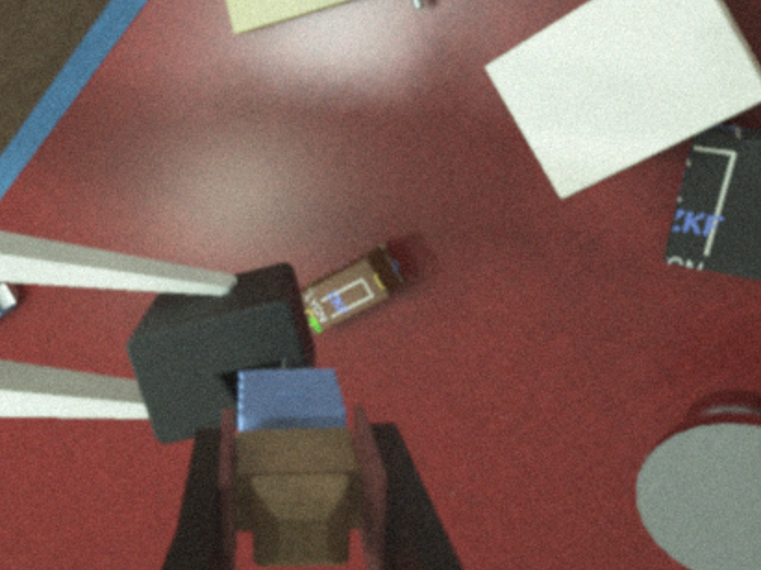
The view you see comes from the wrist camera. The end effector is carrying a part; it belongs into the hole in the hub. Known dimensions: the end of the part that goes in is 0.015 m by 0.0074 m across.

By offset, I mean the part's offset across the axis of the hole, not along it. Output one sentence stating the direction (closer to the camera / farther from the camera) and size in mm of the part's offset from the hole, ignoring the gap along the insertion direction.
The part is 2.6 mm closer to the camera.

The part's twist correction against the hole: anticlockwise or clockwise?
The twist correction is anticlockwise.

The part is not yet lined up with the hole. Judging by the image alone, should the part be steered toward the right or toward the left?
Toward the left

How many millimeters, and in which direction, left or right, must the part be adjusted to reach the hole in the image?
7.1 mm, left

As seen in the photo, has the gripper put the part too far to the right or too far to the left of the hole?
It has put it too far to the right.

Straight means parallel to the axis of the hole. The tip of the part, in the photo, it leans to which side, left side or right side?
left
